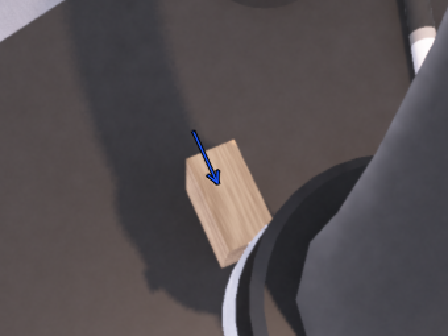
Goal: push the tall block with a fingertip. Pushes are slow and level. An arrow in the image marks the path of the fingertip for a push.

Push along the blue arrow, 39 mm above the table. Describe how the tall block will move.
It slides along with almost no turn.
